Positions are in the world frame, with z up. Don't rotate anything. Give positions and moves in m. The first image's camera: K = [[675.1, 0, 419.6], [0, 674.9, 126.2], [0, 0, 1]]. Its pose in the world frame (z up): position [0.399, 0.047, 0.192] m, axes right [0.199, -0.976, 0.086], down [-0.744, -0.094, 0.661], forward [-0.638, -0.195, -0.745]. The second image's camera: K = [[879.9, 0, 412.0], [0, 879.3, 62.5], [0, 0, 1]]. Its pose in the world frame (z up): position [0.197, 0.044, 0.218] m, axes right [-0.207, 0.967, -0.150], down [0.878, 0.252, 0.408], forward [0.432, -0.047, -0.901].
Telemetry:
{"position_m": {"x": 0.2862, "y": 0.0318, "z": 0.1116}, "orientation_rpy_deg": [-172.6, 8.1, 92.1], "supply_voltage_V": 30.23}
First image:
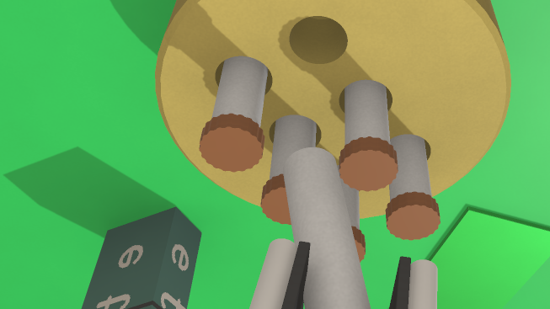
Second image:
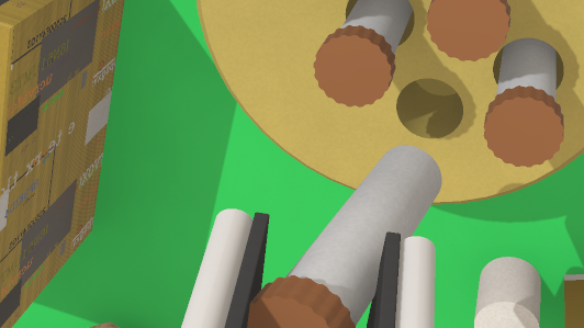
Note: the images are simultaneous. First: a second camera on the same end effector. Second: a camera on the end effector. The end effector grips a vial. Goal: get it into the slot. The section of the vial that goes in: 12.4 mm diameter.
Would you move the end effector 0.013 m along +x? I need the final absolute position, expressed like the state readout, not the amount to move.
{"x": 0.2992, "y": 0.0318, "z": 0.1116}
